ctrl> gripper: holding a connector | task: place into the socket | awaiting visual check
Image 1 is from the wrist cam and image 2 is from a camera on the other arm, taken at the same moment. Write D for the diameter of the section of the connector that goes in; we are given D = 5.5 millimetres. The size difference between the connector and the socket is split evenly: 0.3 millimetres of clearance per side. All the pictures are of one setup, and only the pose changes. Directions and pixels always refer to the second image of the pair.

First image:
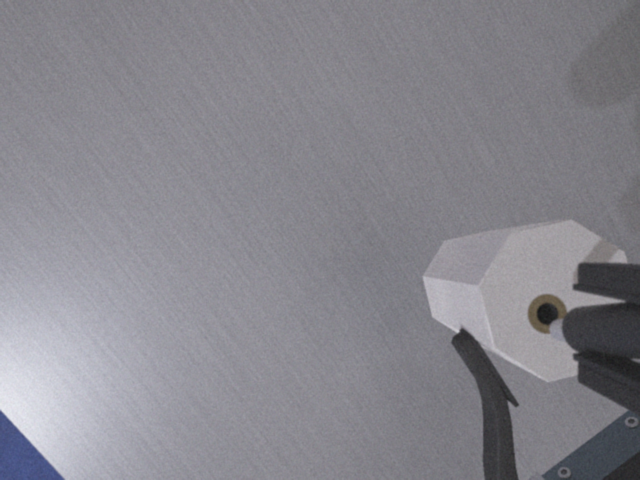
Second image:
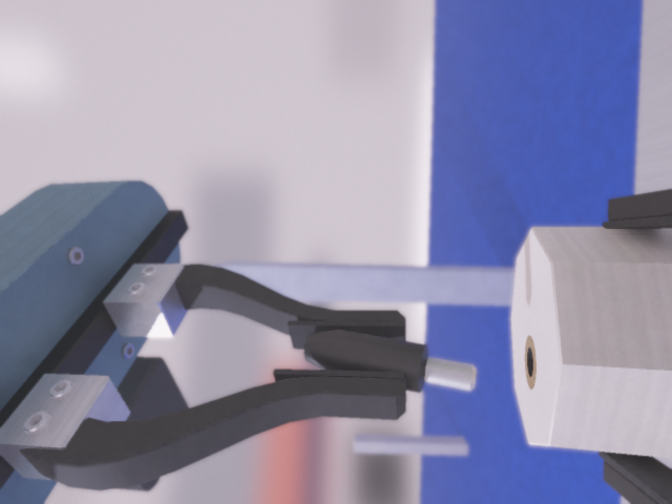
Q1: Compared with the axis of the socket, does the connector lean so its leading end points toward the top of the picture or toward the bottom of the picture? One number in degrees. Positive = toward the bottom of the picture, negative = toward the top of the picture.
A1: 7
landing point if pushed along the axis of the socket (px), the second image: [530, 382]

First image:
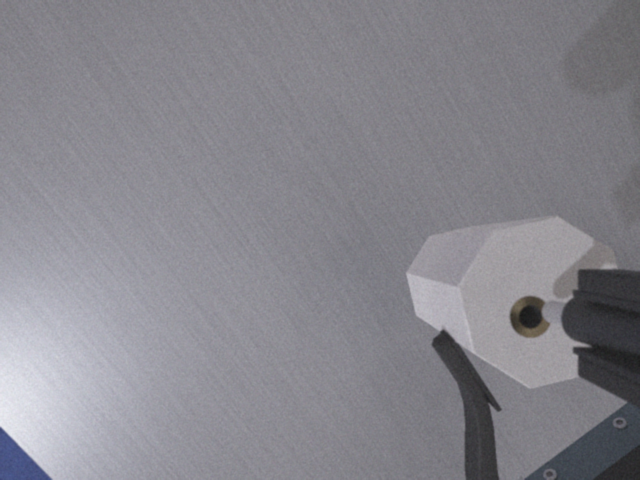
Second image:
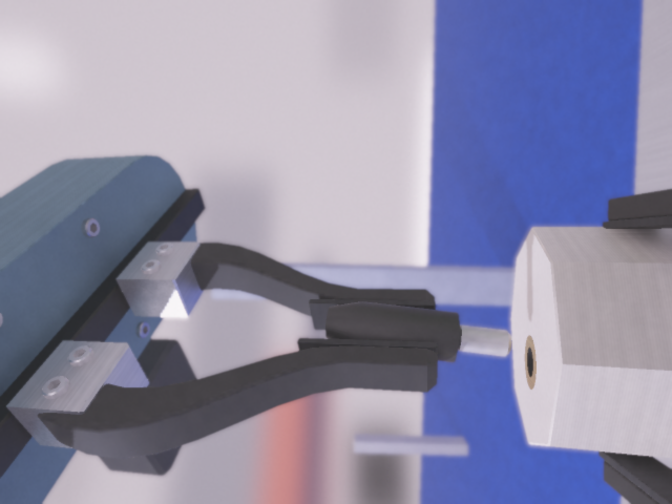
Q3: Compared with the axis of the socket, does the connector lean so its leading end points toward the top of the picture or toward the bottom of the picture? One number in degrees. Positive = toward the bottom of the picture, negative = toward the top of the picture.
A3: 4
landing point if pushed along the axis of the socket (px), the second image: [530, 344]
